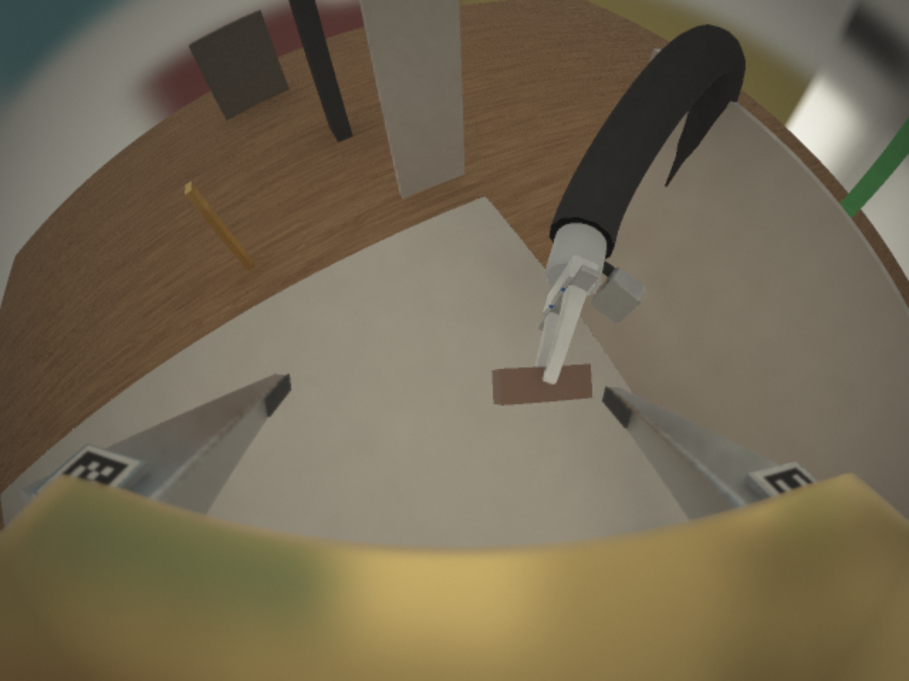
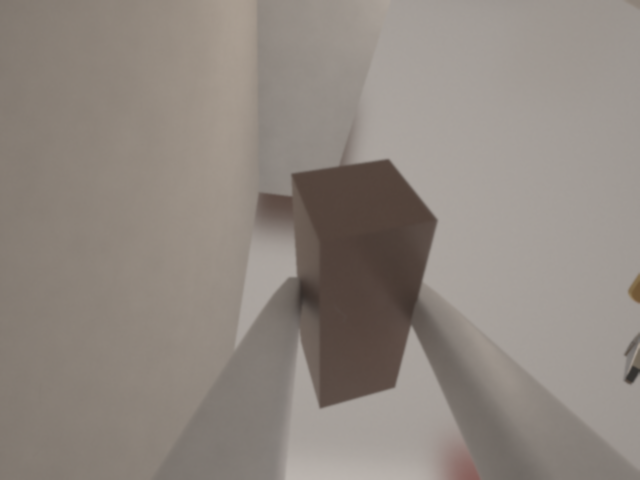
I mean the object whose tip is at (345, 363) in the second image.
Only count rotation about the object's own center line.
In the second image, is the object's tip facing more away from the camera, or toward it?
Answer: away
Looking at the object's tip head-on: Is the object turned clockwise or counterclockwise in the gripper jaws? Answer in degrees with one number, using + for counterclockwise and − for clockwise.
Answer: -16
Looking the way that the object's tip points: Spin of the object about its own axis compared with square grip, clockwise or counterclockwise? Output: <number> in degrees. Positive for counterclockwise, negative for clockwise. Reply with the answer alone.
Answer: +16
